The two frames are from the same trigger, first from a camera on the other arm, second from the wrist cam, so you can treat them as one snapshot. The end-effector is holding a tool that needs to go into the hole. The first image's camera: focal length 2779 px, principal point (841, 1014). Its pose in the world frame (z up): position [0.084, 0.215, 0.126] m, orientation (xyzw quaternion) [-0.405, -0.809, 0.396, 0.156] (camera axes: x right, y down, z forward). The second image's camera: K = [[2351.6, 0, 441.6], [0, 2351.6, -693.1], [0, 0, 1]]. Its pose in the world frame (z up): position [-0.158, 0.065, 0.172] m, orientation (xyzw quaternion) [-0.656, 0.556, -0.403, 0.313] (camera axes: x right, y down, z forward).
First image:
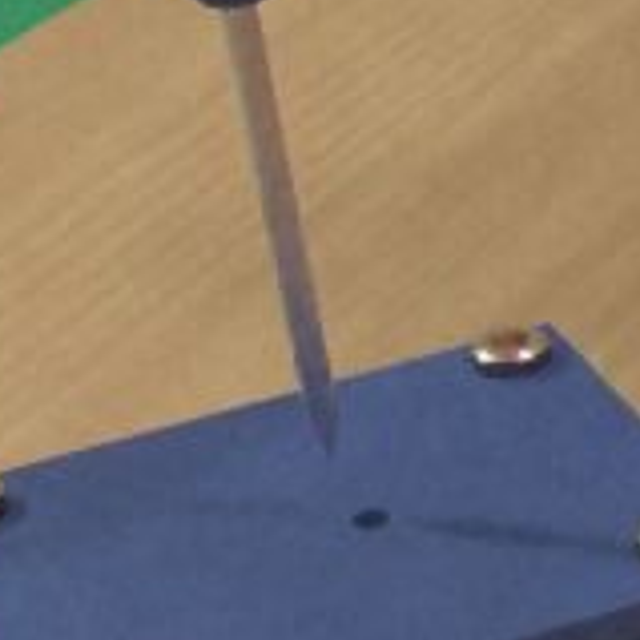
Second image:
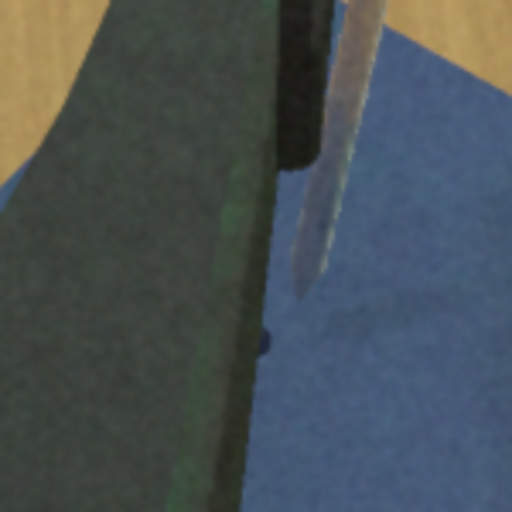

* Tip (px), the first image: (331, 457)
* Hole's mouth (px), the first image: (370, 519)
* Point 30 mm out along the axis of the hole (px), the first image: (297, 155)
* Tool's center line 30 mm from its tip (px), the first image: (253, 84)
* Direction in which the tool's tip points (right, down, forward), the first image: [0.07, 0.77, 0.64]
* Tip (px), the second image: (299, 299)
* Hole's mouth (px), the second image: (251, 339)
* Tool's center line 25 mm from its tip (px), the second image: (354, 63)
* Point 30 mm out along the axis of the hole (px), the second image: (313, 58)
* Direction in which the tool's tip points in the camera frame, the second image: [-0.18, 0.86, 0.48]
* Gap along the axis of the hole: 4.9 mm
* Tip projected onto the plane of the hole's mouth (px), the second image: (289, 341)
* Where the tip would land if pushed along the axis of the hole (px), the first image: (342, 511)
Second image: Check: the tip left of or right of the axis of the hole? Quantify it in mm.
Right, 2.8 mm
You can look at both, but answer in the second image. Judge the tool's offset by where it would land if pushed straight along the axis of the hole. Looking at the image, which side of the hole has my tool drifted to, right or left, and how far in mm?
Right, 2.8 mm
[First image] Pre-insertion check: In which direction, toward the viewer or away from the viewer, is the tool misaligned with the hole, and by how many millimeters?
Away from the viewer, 2.0 mm
